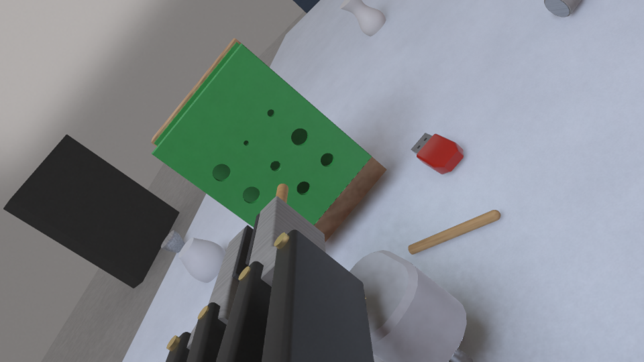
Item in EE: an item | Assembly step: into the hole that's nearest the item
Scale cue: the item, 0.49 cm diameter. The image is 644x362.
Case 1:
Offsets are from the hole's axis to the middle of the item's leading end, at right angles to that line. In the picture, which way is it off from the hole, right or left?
left
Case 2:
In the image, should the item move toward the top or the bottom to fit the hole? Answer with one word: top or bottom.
top
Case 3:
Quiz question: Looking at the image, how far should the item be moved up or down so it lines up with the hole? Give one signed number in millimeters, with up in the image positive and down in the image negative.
+2.3 mm
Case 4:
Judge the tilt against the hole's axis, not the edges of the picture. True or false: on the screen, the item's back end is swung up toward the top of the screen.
False
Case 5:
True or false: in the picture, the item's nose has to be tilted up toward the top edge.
False
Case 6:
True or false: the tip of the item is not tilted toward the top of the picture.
False
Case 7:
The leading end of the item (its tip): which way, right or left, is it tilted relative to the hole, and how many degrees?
Right, 14°
